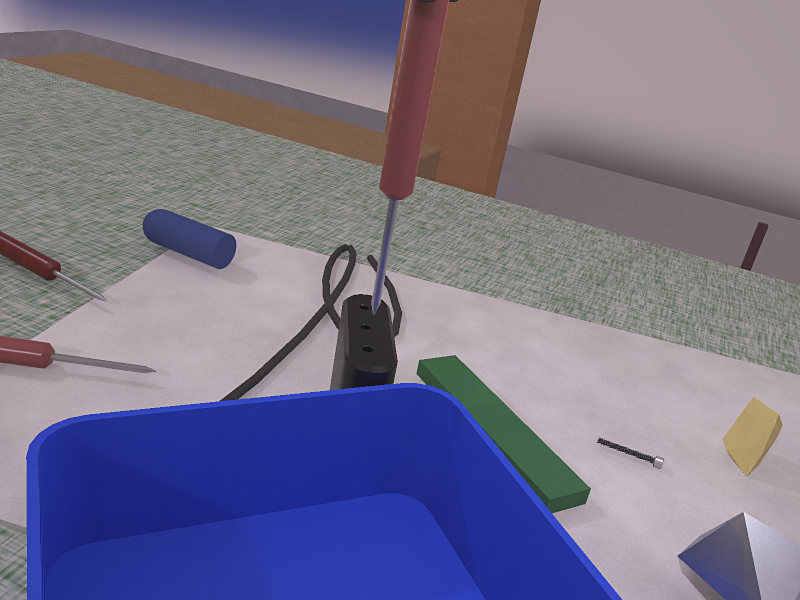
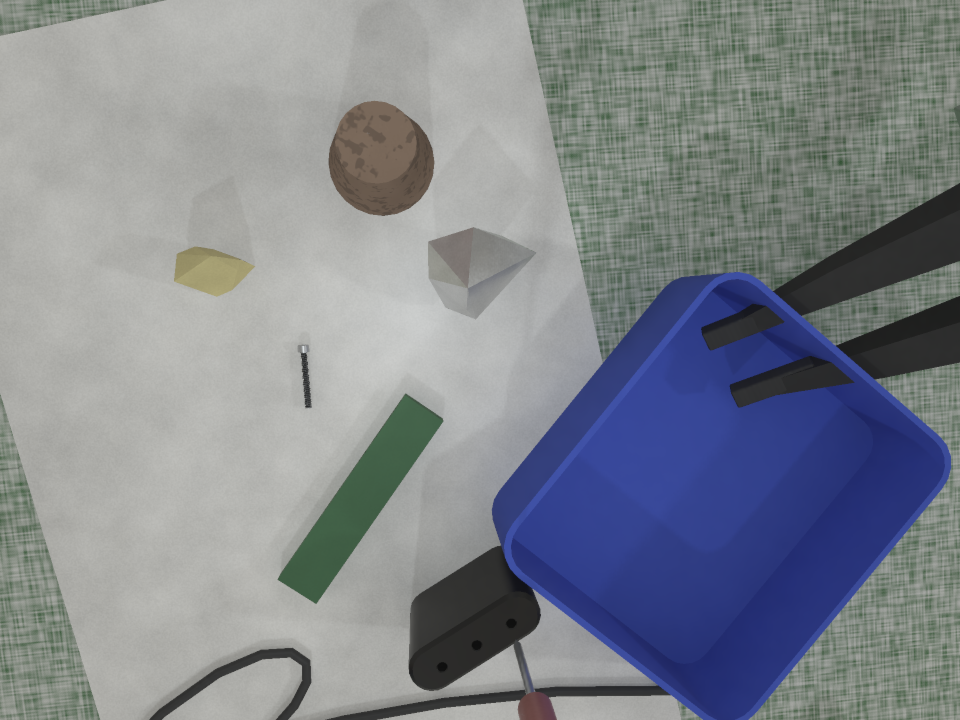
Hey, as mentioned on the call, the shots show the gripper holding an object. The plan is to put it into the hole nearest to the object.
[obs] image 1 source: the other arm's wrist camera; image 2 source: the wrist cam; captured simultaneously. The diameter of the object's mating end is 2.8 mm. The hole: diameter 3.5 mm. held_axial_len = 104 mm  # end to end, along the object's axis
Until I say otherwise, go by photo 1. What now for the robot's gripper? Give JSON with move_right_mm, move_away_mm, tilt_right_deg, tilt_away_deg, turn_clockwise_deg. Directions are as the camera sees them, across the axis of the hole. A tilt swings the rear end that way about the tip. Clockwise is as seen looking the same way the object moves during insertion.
{"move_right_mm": 0.0, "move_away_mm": 0.0, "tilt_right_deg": 0, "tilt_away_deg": 0, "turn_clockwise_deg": 0}

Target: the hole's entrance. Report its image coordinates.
(367, 348)

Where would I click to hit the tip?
(373, 314)

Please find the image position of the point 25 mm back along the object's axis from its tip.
(386, 241)

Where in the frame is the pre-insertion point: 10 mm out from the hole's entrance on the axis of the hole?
(372, 321)

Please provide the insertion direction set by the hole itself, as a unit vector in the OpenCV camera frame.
[-0.17, 0.89, 0.43]

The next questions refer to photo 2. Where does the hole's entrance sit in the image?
(511, 623)

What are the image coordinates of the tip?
(515, 640)

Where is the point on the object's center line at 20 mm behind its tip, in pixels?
(524, 670)

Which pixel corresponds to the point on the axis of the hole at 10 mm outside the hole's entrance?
(515, 637)

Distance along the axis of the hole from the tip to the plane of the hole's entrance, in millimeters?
12.3 mm

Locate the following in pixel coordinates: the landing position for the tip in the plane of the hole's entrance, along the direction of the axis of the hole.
(511, 623)

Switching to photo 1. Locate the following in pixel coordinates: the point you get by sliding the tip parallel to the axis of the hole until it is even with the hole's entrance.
(367, 348)
